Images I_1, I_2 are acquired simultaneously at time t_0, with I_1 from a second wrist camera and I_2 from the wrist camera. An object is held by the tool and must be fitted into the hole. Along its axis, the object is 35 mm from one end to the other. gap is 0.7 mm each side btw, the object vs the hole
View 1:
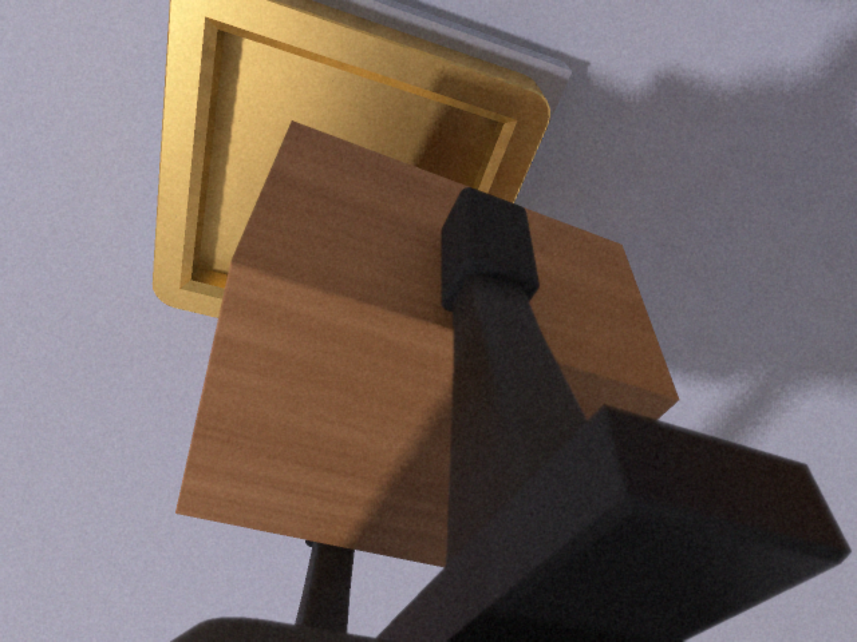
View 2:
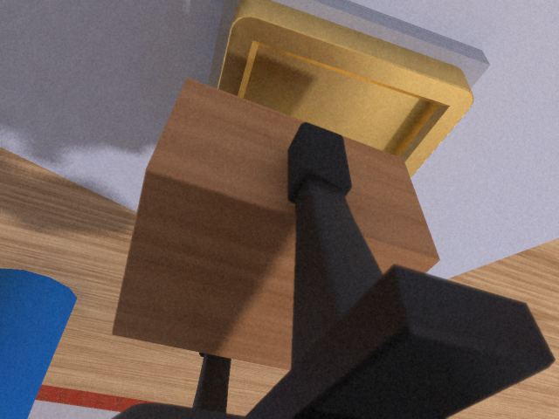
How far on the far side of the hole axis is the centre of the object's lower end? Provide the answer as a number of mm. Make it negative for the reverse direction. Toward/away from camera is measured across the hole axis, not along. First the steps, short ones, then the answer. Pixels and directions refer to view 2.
View 2: leading end at [262, 201], hole at [316, 150]
View 1: leading end at [405, 309], hole at [334, 211]
Let g be the gap along the axis, d the offset away from view 2's camera, and s the offset to the right in view 2
s ≈ -16.9 mm
In view 2 it looks 14.5 mm out along the axis: 0.67 g + 0.74 d + 0.07 s = 14.5
In view 1 it looks 14.2 mm out along the axis: 0.45 g - 0.85 d + 0.27 s = 14.2
Solving: g = 30.2 mm, d = -6.1 mm
So: -6.1

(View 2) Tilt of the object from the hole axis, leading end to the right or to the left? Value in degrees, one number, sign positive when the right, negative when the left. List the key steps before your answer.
Leading end at [262, 201]
30 mm back along its center line: [255, 283]
If it were straight, that would be at [252, 291]
The difference has a component of 4.0 px to the right
At about 4.05 px/mm, that's 4.0 / 4.05 = 1.0 mm
Its tail end leans asin(1.0 / 30) = 2° that way, so its leading end points to the left
So: -2

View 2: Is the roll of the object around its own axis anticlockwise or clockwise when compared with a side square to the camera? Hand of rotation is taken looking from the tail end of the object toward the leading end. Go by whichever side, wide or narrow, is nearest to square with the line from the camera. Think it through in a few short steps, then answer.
Across its leading end, its midline runs from [163, 170] to [349, 228]
Square to the camera, that would run from [162, 193] to [359, 208]
So it's rolled about 17° clockwise
So: Clockwise

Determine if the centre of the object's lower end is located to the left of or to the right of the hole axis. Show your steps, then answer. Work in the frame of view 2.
Leading end at [262, 201], hole at [316, 150]
Gap along the axis ≈ 30.3 mm
Pushed straight in, it lands at [269, 135]
Its miss has a component of 47.8 px to the left
Scale that way ≈ 2.82 px/mm
Offset = 47.8 / 2.82 = 17.0 mm
So: Left

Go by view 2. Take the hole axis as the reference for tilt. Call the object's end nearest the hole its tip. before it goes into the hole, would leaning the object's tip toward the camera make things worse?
no

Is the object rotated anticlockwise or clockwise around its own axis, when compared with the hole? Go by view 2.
Clockwise

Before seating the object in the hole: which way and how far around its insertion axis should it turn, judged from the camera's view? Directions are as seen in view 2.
counterclockwise 4°
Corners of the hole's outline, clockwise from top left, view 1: [214, 31], [505, 126], [419, 341], [188, 284]
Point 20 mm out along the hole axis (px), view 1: [322, 254]
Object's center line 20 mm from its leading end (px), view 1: [400, 387]
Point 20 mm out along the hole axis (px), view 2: [316, 192]
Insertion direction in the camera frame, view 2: [0.05, -0.77, 0.63]
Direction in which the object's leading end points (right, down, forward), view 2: [0.02, -0.68, 0.73]
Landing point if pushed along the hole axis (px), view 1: [407, 236]

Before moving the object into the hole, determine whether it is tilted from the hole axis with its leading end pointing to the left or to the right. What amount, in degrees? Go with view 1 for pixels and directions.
Right, 1°

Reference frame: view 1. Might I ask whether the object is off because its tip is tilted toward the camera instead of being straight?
Yes

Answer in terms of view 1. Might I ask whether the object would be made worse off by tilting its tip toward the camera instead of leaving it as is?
Yes
